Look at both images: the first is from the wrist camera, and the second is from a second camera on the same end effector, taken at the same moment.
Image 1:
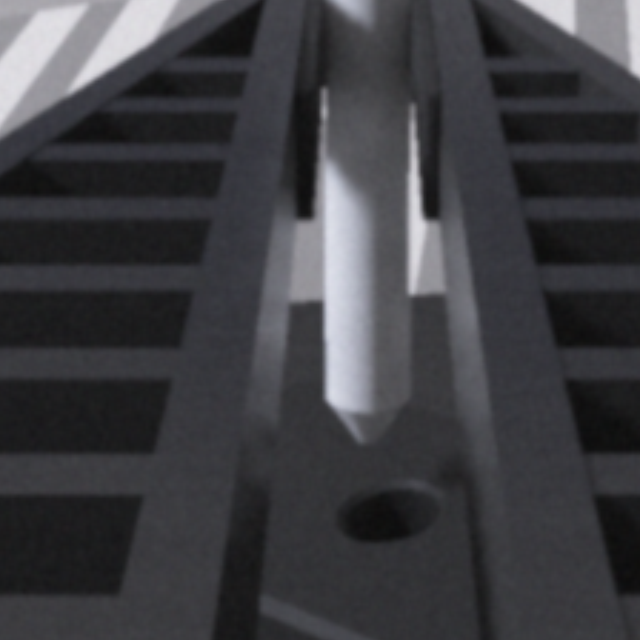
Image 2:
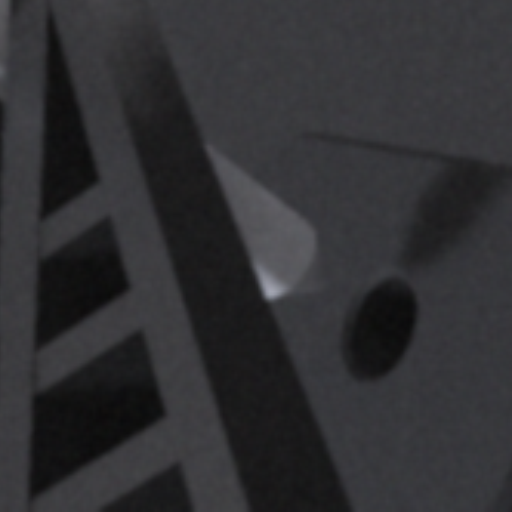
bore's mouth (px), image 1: (390,510)
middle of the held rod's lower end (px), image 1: (368,440)
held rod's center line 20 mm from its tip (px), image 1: (368,216)
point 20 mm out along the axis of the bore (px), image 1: (345,299)
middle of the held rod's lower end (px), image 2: (315,283)
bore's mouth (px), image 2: (378,324)
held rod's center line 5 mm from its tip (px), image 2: (275,253)
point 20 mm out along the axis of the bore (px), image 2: (185,238)
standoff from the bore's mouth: 0.006 m
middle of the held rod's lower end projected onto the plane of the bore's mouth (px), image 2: (367,307)
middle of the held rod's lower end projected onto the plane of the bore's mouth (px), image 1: (380,497)
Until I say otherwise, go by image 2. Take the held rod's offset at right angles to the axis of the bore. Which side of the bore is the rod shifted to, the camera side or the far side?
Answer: The far side, 2 mm.
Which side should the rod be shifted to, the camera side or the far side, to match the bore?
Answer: The camera side, 2 mm.
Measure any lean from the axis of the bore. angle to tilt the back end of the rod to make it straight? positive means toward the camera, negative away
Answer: -4°
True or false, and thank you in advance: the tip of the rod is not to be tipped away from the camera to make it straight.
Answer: True
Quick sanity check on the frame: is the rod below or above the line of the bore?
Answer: Above
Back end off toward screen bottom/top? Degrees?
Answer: Toward screen top, 11°
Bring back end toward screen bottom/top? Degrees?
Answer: Toward screen bottom, 11°
